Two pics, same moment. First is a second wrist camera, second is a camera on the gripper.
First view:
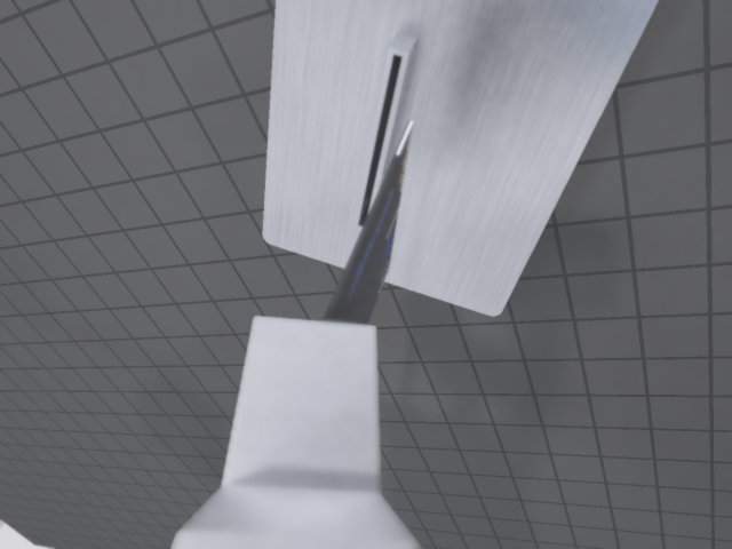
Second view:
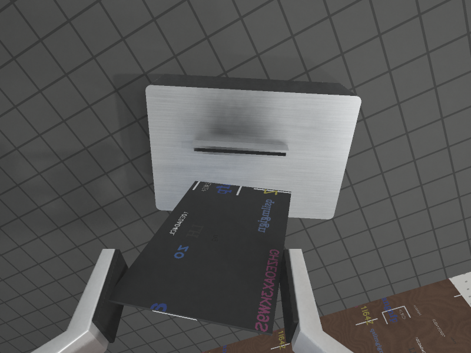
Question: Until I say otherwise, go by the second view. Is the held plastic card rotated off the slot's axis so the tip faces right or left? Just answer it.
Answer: Right
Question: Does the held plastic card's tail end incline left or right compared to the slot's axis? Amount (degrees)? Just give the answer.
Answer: Left, 11.4°
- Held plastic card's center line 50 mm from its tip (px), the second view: x=216, y=243
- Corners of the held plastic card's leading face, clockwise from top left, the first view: x=408, y=124, x=412, y=126, x=389, y=265, x=386, y=264
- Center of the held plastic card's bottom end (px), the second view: x=241, y=186
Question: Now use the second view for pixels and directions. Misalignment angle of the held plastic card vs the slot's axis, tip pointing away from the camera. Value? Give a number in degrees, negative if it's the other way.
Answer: +1.4
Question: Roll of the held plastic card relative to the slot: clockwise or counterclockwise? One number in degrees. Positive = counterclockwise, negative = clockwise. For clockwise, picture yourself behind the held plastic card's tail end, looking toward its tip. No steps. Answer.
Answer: +2.6
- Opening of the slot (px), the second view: x=239, y=152
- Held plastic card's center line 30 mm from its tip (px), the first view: x=357, y=305
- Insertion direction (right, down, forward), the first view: [0.27, -0.66, 0.70]
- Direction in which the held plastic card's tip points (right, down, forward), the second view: [0.22, -0.43, 0.87]
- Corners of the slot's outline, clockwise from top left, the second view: x=194, y=147, x=285, y=152, x=285, y=156, x=194, y=151
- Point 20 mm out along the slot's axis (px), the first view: x=356, y=192
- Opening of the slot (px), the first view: x=377, y=151
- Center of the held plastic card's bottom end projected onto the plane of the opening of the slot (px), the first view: x=417, y=156
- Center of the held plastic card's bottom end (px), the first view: x=397, y=205
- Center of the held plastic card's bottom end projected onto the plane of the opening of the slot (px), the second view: x=242, y=168
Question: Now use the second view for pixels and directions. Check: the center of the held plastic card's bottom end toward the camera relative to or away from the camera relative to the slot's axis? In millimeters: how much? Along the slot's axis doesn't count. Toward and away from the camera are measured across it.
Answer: Away, 11.0 mm
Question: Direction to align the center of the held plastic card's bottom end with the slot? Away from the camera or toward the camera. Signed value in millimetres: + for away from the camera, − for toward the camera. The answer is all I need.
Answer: -11.0
